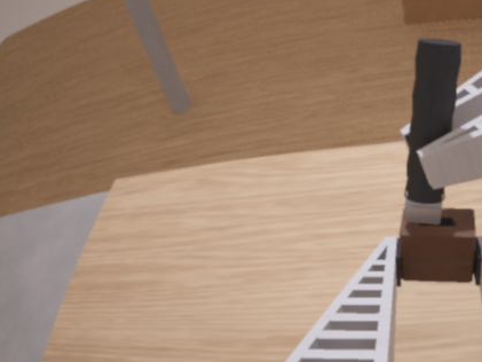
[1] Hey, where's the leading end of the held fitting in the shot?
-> (421, 219)

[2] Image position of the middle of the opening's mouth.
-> (438, 221)

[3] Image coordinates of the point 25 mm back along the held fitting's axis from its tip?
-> (427, 160)

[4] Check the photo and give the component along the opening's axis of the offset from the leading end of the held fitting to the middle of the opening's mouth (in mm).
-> 1.1 mm

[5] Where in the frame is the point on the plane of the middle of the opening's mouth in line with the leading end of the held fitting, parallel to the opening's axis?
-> (421, 221)

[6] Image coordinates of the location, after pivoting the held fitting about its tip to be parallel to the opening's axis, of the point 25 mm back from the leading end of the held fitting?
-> (421, 161)

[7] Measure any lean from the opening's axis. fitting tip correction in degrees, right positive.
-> 6

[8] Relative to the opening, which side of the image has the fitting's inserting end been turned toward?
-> Left

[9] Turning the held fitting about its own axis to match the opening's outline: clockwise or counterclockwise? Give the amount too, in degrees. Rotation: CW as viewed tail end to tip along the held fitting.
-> Clockwise, 1°

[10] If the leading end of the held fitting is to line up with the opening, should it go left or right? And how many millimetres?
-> Right, 6.3 mm

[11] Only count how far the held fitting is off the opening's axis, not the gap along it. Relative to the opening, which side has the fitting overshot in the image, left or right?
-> Left

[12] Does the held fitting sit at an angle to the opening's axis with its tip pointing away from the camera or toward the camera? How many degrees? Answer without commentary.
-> Toward, 1°
